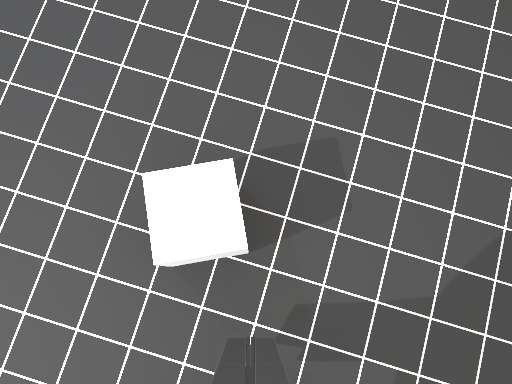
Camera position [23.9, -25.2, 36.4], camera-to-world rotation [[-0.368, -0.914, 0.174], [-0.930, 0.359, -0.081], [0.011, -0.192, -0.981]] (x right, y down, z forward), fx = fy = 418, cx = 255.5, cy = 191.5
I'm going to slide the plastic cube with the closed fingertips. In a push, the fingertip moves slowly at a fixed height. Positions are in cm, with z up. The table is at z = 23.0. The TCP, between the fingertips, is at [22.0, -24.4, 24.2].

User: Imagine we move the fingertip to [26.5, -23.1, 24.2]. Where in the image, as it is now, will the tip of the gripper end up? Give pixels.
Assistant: [155, 215]

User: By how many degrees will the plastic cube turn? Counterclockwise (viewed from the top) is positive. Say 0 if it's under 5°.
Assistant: -44

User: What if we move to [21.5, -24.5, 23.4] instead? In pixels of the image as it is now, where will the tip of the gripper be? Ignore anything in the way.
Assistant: [261, 362]

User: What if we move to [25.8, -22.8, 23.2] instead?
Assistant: [159, 243]

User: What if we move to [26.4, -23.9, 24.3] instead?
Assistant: [179, 211]
